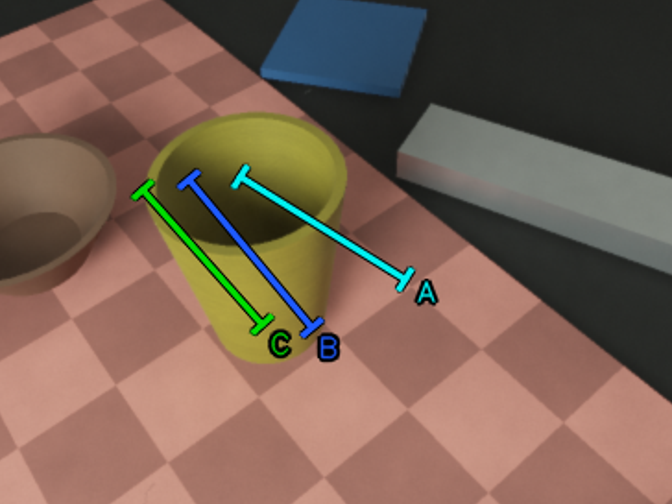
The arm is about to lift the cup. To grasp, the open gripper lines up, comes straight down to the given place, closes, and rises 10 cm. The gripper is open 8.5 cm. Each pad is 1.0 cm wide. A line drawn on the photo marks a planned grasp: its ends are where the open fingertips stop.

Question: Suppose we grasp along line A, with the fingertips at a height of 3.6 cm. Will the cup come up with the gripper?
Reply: No
